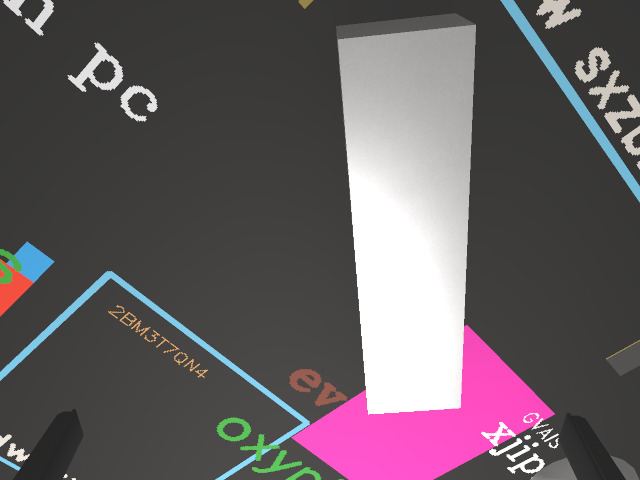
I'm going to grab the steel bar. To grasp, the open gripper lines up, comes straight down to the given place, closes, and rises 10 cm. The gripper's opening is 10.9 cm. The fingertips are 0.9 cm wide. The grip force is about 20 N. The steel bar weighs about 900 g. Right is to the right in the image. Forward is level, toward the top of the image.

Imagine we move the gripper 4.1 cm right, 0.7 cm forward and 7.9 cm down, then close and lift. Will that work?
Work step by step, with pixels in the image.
Open fingertips: (282, 230) and (595, 232)
Their height above the table: 0.5 cm
Way in: clear.
The fingers overlap it by 1.9 cm from their tips.
Width at the pads: 3.5 cm
Once gripped, the pads press on it head-on.
Weight: about 900 g
Center of mass: (405, 240), 0.1 cm horizontally from the middle of where it's gripped
The pads can hold that.
Answer: Yes

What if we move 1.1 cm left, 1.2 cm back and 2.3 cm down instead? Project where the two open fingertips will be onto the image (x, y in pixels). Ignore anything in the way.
(84, 386) and (479, 389)

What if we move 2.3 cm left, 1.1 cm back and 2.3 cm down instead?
(37, 384) and (435, 387)

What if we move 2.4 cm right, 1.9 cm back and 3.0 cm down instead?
(218, 386) and (590, 389)
